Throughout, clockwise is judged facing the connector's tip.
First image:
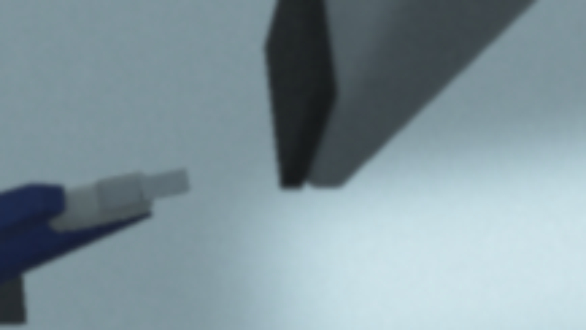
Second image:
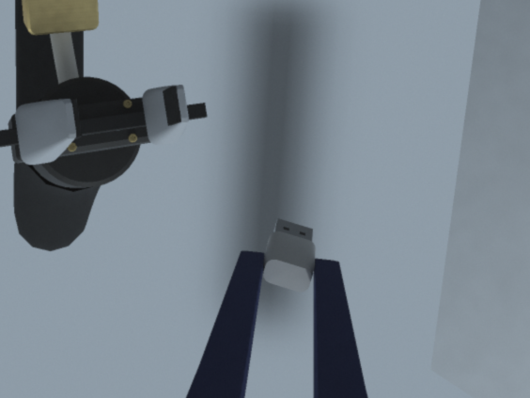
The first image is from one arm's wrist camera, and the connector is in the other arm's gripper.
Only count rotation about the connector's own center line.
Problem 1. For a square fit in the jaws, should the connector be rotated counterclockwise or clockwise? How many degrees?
Clockwise, 11°

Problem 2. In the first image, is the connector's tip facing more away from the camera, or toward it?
Toward

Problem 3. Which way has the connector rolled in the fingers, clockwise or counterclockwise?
Counterclockwise

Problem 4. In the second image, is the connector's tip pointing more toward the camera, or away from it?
Away
